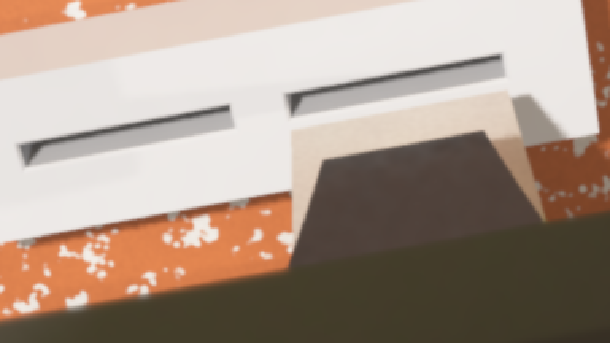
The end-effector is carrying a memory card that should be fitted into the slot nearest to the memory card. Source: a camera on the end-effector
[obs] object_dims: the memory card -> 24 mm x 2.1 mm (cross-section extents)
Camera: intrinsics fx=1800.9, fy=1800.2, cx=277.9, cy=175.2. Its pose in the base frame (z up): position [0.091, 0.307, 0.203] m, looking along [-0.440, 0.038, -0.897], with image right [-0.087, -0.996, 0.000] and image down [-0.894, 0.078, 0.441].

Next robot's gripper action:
It's lined up and straight, so push it straight in.

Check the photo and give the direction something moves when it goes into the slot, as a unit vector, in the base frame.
[0.00, 0.00, -1.00]

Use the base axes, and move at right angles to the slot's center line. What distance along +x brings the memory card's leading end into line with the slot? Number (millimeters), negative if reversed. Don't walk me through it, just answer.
0.0

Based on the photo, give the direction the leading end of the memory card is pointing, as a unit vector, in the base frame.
[0.00, 0.00, -1.00]

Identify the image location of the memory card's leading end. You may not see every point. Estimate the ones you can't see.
[400, 117]

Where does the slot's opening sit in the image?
[395, 87]

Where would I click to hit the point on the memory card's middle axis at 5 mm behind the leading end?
[403, 136]

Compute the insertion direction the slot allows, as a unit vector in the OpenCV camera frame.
[0.00, -0.44, 0.90]

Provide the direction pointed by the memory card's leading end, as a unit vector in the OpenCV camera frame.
[0.00, -0.44, 0.90]

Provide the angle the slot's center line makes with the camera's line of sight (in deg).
24°

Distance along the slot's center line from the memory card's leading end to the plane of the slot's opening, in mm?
8.3 mm

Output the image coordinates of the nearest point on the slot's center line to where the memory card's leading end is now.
[400, 117]

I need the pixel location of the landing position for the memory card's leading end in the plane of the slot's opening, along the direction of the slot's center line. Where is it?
[395, 87]

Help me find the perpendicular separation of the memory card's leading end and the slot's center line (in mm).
0.0 mm
